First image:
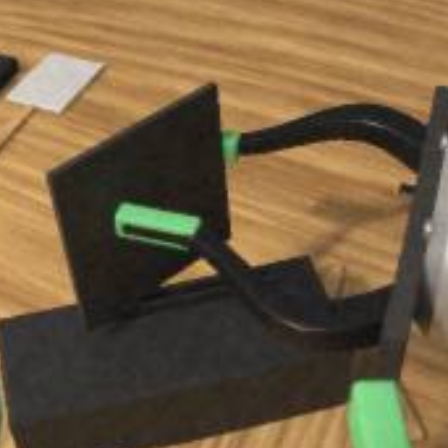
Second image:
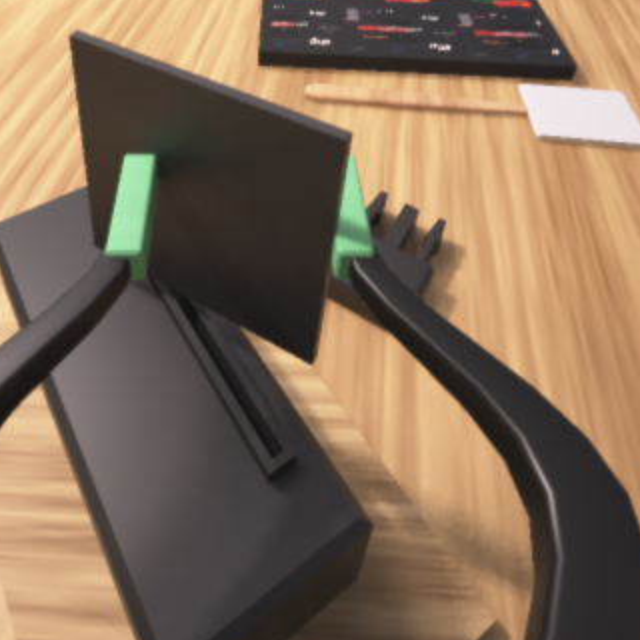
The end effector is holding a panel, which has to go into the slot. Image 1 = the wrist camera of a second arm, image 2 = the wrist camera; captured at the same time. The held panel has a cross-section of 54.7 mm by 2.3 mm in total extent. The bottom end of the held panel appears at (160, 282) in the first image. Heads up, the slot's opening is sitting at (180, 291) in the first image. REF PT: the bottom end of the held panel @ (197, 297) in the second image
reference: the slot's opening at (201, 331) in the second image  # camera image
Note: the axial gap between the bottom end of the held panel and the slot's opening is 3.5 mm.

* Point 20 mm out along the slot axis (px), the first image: (176, 243)
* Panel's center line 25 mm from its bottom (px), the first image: (150, 218)
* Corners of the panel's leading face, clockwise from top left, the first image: (84, 329), (226, 235), (231, 239), (89, 333)
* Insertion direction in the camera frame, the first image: [0.06, 0.73, 0.68]
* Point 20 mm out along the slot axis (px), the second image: (199, 272)
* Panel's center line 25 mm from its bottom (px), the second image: (197, 213)
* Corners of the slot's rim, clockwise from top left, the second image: (139, 241), (149, 236), (284, 450), (272, 459)
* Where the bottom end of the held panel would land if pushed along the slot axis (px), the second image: (197, 307)
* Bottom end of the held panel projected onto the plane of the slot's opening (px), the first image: (161, 290)
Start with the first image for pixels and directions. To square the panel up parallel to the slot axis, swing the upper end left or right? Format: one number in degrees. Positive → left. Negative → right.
-3
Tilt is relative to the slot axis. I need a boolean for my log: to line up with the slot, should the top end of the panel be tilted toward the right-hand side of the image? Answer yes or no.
yes
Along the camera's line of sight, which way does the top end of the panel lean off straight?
Away from the camera
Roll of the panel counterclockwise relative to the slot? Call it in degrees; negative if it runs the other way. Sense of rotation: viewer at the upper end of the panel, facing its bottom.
+27
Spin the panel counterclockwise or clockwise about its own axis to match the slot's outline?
Clockwise
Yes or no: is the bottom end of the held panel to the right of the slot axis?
No
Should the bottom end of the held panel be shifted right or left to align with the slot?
Right
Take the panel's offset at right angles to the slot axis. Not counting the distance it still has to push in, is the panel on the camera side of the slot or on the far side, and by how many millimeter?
On the far side, 1.0 mm.
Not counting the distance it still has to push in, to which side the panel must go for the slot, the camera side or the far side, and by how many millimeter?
To the camera side, 1.0 mm.
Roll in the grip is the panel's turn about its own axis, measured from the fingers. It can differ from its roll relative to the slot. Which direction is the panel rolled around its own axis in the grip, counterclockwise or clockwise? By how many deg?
31° clockwise
